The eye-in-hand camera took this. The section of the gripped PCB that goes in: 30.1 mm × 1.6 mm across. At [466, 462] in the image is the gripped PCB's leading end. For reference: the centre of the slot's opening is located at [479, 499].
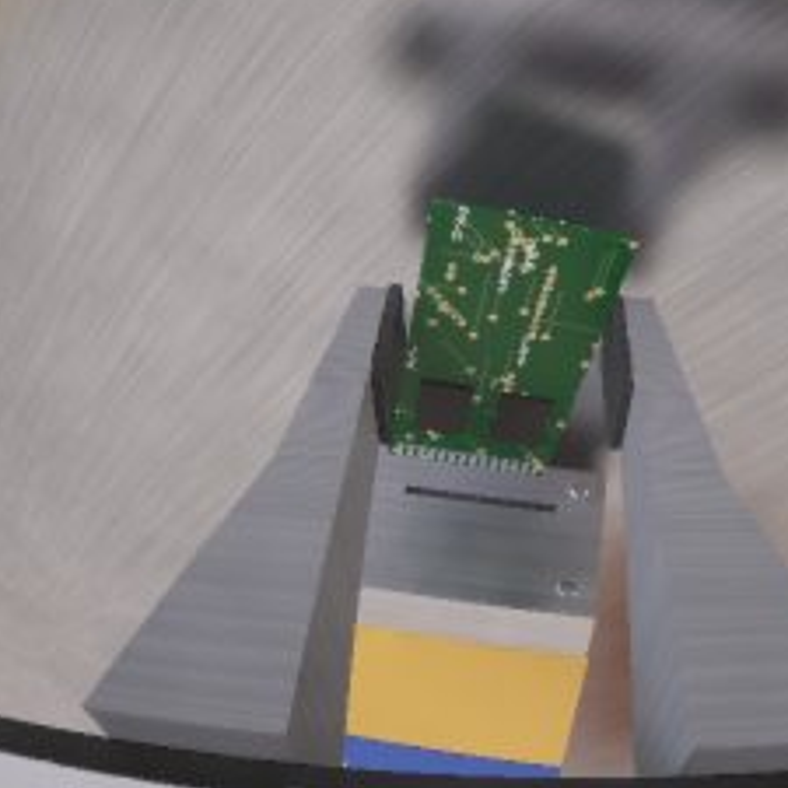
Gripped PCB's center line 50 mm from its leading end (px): [524, 263]
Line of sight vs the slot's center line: 37.6°
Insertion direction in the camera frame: [-0.05, 0.70, 0.71]
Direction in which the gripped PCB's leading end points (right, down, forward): [-0.23, 0.65, 0.73]
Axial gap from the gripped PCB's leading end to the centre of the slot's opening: 9 mm
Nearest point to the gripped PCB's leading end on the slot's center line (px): [480, 471]
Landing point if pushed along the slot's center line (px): [466, 491]

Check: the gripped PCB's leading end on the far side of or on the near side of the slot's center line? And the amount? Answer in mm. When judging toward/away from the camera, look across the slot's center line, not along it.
Far side, 2 mm

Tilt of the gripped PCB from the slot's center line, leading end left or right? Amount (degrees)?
Left, 10.0°

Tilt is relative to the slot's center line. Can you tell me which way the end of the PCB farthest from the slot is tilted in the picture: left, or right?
Right

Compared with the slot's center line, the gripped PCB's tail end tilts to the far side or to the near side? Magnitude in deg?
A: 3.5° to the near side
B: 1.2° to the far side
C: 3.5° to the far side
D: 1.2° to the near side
A

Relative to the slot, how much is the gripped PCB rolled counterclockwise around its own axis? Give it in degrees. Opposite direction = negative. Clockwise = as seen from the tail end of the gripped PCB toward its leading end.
6.6

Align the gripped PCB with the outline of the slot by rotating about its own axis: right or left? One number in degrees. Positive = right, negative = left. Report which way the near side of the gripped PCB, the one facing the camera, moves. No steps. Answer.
-6.6
